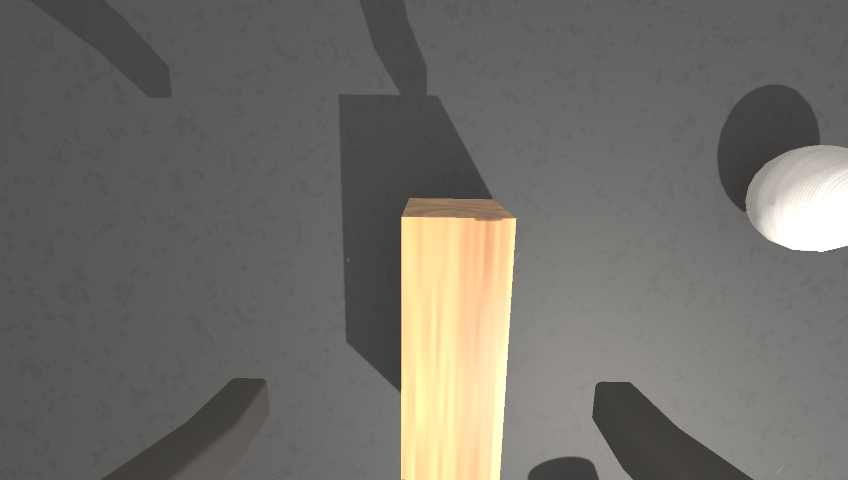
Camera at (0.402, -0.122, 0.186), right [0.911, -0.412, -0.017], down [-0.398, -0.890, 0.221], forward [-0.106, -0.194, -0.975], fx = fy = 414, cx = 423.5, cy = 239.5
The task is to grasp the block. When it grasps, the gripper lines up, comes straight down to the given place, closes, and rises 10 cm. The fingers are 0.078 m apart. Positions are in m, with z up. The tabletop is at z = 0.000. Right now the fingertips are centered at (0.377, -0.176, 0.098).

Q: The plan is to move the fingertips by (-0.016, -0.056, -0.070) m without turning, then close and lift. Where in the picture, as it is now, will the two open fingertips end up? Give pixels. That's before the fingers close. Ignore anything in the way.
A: (360, 419) and (540, 422)

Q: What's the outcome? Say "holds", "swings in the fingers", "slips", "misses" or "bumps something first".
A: holds

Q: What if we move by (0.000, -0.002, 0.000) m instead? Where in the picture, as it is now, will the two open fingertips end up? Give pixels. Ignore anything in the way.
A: (272, 406) and (596, 409)

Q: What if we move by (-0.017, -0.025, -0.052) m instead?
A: (314, 386) and (519, 388)

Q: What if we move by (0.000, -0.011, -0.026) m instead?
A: (318, 378) and (573, 380)
